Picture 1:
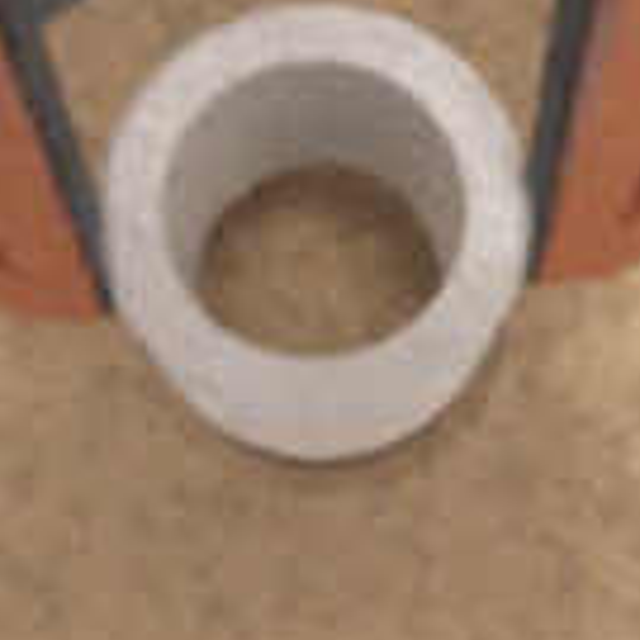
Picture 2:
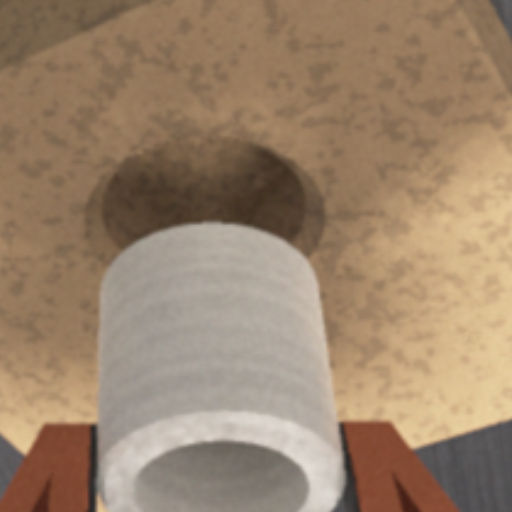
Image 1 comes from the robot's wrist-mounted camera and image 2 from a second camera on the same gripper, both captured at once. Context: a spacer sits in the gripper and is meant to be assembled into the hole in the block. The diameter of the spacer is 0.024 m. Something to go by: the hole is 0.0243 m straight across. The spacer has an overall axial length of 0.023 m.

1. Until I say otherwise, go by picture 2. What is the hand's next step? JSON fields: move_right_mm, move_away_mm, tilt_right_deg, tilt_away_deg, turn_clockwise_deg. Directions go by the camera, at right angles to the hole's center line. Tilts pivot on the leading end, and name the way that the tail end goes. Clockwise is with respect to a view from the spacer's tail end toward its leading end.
{"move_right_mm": 0.0, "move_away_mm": -0.1, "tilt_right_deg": 0, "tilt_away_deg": 0, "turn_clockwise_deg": 0}
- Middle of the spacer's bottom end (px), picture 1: (319, 282)
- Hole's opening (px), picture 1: (321, 306)
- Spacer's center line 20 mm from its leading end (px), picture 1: (314, 218)
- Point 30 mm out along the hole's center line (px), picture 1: (315, 219)
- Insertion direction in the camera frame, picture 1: [0.03, 0.25, 0.97]
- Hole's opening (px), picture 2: (204, 223)
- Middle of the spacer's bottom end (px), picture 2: (208, 296)
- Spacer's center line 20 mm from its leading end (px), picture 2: (218, 460)
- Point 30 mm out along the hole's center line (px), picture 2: (218, 454)
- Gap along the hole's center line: 11 mm
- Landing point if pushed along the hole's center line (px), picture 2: (204, 223)
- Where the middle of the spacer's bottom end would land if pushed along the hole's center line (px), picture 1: (321, 307)
